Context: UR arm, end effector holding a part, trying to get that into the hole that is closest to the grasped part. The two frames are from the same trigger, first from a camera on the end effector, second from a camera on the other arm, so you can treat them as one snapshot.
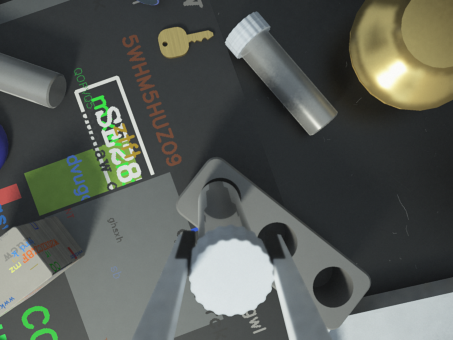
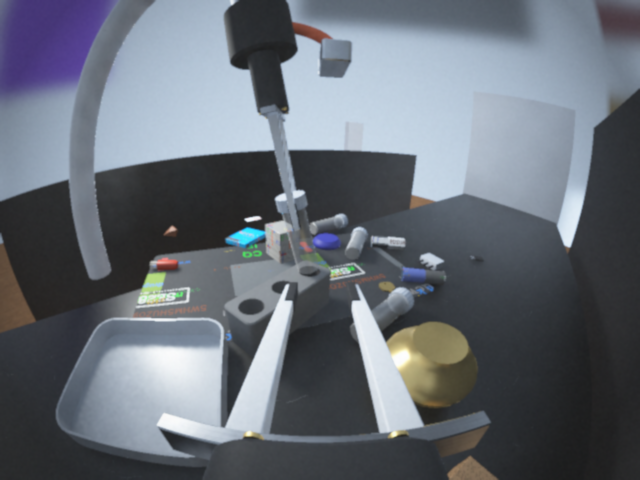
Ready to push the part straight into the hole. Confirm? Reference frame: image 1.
Not yet. Swing the part's rear end 3 deg left and 14 deg up in the image, pivoting on its tip. Move the part 1.2 mm right and 1.1 mm up in the image. Then push it straight in.
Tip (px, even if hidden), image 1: [218, 200]
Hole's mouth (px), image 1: [220, 198]
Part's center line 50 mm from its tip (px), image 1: [224, 233]
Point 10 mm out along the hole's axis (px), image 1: [220, 199]
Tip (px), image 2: [308, 268]
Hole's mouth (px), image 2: [309, 271]
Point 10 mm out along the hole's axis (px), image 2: [309, 263]
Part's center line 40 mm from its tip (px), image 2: [300, 239]
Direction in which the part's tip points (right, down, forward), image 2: [0.19, 0.88, 0.43]
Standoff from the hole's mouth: 3.0 mm
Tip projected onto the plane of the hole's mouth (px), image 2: [308, 270]
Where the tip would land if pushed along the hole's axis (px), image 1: [218, 200]
